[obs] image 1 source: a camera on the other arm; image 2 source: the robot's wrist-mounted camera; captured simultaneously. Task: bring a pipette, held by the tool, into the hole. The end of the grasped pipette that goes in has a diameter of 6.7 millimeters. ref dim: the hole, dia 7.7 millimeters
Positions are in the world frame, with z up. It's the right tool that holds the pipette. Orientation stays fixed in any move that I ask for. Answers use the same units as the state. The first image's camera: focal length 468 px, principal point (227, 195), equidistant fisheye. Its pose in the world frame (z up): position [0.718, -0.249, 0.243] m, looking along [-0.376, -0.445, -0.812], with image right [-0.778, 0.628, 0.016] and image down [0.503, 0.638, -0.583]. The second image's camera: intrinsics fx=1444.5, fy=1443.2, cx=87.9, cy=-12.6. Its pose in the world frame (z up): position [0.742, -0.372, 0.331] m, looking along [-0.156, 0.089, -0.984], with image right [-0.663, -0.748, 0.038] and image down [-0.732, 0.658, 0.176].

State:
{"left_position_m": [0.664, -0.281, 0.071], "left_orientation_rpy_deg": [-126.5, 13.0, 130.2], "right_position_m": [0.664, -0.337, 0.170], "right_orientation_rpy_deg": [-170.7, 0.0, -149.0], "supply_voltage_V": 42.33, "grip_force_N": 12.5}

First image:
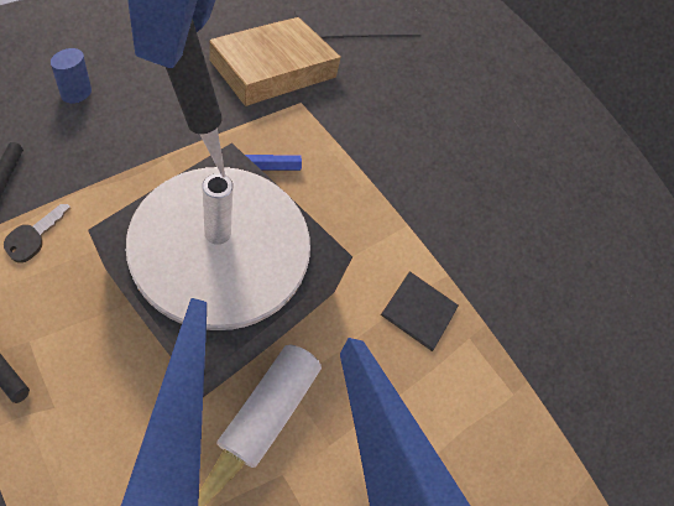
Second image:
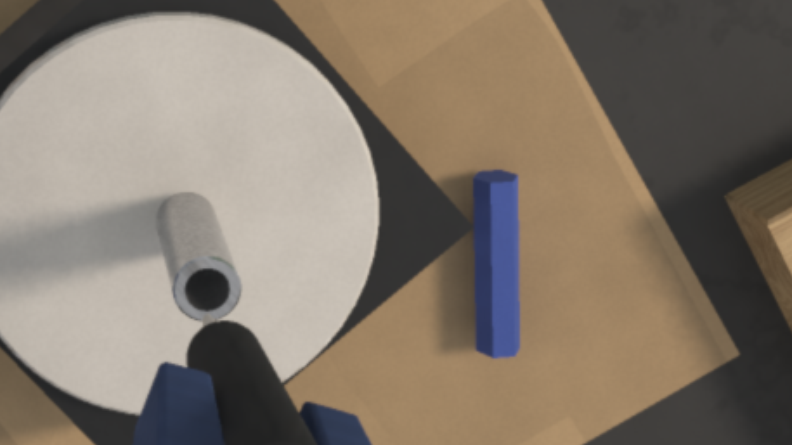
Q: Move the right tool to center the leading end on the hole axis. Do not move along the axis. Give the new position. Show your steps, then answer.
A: Now at [0.664, -0.337, 0.170]
Move by [0.001, -0.002, 0.000]
x: 0.664 + 0.001 = 0.665
y: -0.337 - 0.002 = -0.339
z: 0.170 + 0.000 = 0.170
=> [0.665, -0.339, 0.170]

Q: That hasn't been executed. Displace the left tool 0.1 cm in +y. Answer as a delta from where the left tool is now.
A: [0.000, 0.001, 0.000]

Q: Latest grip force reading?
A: 12.5 N
